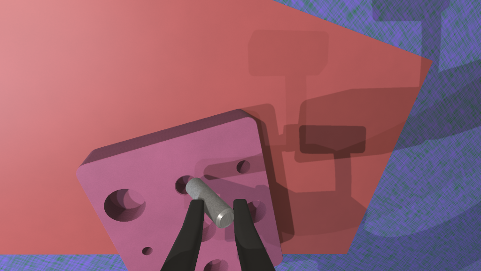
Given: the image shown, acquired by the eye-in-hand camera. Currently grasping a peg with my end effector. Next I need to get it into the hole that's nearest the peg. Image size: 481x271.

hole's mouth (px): (186, 185)
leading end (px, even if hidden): (193, 184)
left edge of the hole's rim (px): (175, 187)
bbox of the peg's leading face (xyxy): [186, 178, 199, 191]
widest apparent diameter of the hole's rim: 22 px
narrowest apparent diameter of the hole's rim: 19 px
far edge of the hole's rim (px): (188, 194)
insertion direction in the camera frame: [-0.26, -0.32, 0.91]
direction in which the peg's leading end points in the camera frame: [-0.59, -0.30, 0.75]
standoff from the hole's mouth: 14 mm
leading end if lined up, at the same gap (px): (187, 194)
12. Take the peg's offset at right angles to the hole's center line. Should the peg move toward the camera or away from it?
away
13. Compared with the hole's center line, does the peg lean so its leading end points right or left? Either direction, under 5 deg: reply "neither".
left
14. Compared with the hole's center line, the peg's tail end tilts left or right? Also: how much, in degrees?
20.7 deg right
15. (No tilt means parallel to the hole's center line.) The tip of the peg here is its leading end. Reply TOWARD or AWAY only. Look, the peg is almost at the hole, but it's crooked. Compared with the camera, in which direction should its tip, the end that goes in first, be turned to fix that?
AWAY
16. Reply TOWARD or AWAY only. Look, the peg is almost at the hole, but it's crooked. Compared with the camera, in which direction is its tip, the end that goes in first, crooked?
TOWARD
